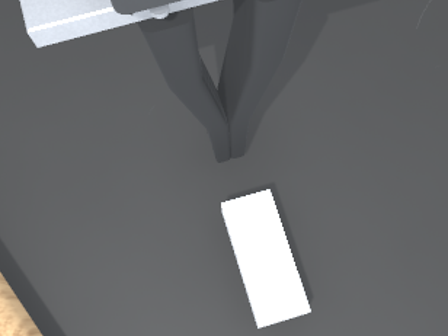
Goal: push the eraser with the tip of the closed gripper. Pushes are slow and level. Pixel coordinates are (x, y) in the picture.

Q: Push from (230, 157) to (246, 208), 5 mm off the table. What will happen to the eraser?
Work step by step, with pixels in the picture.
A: In the picture, it goes mostly down.
The center of mass is at (263, 259).
The push's line passes through the center of mass.
Pushing down, through the center of mass, slides it with almost no turn.
Answer: It slides along with almost no turn.
